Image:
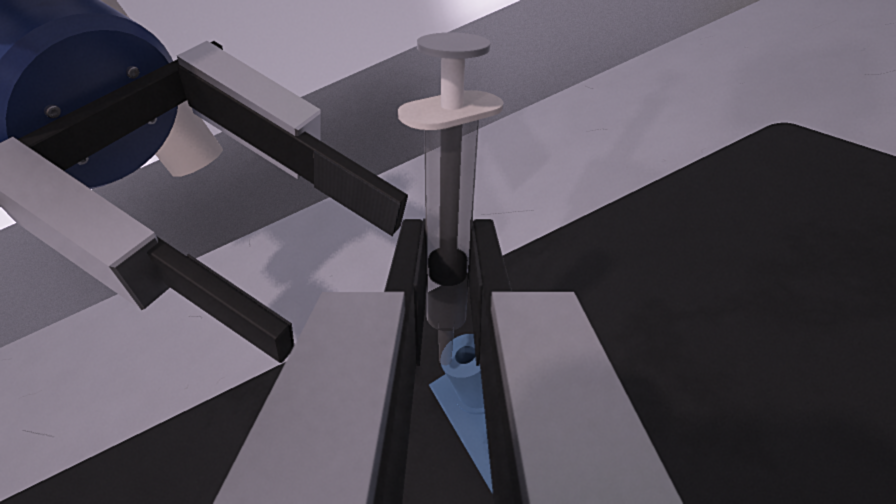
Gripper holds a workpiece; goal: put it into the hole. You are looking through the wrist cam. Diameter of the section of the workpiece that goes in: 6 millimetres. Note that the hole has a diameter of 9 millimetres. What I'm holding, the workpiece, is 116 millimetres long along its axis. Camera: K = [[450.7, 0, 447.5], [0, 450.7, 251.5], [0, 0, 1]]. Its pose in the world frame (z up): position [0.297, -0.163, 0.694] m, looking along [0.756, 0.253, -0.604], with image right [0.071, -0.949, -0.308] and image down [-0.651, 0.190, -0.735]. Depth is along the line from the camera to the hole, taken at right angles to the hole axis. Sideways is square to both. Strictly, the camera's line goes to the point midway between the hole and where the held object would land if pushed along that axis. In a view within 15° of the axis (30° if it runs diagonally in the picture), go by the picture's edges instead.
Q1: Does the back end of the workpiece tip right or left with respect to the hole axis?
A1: Right
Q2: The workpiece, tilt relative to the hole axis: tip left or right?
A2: Left
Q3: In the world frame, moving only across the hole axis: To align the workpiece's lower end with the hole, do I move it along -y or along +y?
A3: -y
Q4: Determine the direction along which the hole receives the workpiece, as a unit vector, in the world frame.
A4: [0.00, 0.00, -1.00]
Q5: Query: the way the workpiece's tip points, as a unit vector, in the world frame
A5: [-0.04, 0.33, -0.94]
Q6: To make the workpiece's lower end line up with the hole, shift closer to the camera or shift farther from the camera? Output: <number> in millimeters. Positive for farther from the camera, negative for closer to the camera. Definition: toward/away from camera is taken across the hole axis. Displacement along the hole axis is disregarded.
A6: 4.1
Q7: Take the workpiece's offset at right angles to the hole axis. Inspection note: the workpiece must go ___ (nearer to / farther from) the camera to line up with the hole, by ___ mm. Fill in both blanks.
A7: Farther from, 4.1 mm
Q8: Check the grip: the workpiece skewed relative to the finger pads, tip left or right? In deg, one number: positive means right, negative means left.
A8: -1
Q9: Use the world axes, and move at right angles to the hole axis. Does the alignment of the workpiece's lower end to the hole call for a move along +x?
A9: Yes
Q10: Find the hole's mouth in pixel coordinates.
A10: [465, 354]
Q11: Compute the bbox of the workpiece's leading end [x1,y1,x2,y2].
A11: [439, 355, 451, 365]
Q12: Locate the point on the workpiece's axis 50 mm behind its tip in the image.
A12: [447, 261]
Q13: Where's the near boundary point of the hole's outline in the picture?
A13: [469, 362]
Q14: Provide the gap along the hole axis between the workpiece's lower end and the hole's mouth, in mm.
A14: 7.4 mm
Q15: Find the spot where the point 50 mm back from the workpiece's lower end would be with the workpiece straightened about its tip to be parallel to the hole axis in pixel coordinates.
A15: [396, 269]
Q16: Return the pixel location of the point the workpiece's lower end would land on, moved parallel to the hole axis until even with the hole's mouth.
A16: [451, 371]
